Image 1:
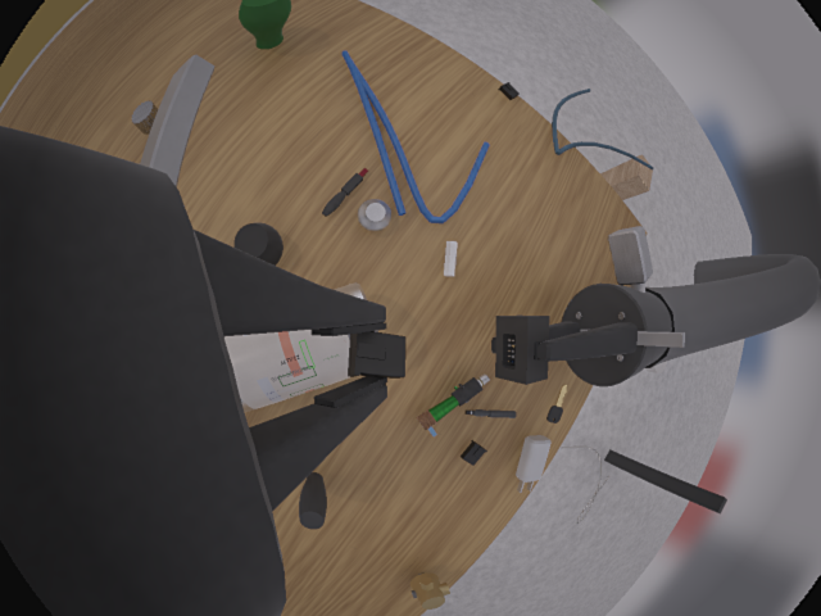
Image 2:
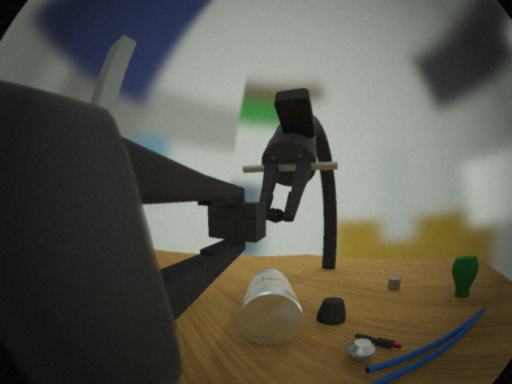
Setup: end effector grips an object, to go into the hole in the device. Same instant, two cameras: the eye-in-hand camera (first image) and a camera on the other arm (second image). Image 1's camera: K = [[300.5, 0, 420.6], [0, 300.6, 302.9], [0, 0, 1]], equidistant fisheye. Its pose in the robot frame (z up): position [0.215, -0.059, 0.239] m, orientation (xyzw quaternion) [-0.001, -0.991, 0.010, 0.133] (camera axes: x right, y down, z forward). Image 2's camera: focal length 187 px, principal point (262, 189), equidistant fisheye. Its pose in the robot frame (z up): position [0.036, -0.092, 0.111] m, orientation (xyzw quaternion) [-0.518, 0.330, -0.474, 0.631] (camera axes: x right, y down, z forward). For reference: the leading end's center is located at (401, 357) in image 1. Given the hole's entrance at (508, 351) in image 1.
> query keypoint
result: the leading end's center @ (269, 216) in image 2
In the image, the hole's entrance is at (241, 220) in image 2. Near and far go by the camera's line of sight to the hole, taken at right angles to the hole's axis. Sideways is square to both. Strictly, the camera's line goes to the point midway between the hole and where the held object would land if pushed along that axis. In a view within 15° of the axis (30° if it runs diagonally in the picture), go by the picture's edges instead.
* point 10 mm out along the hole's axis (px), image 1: (493, 353)
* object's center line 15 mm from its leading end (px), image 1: (364, 353)
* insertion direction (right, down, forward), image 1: [0.87, 0.01, 0.49]
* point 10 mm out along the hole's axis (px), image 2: (247, 217)
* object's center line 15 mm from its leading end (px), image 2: (276, 214)
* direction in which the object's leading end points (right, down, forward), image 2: [-0.50, 0.00, -0.86]
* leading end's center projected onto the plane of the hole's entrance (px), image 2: (243, 226)
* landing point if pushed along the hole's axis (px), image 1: (502, 347)
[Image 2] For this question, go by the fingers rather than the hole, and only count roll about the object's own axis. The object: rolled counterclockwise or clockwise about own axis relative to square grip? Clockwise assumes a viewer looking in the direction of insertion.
counterclockwise
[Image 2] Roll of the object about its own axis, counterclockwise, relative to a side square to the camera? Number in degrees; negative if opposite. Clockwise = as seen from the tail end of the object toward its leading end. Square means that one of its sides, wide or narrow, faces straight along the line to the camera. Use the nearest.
32
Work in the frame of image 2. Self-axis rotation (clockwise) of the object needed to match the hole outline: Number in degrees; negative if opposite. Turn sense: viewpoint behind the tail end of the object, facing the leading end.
16
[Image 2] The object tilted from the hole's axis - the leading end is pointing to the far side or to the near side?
far side
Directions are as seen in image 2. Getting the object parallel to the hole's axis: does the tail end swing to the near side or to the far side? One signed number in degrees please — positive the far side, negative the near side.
10
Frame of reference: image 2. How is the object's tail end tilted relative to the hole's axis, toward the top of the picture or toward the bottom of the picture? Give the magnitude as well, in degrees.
down, 3°
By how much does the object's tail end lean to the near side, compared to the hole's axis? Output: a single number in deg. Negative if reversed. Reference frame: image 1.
2
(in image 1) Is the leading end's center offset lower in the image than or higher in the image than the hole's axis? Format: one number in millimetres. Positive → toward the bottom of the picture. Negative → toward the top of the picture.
-2.3
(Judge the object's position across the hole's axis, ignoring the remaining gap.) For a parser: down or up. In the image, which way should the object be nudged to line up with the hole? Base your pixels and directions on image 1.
down
